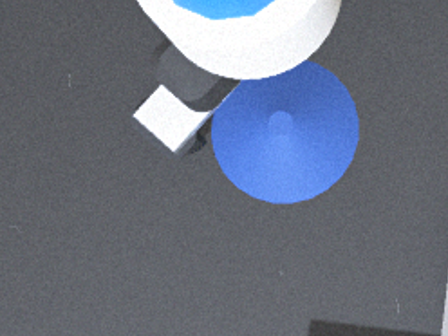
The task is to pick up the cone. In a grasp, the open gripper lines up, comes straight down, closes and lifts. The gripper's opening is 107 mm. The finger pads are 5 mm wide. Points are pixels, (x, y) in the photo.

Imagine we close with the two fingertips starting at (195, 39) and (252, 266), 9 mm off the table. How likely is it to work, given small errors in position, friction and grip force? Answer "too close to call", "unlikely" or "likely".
unlikely
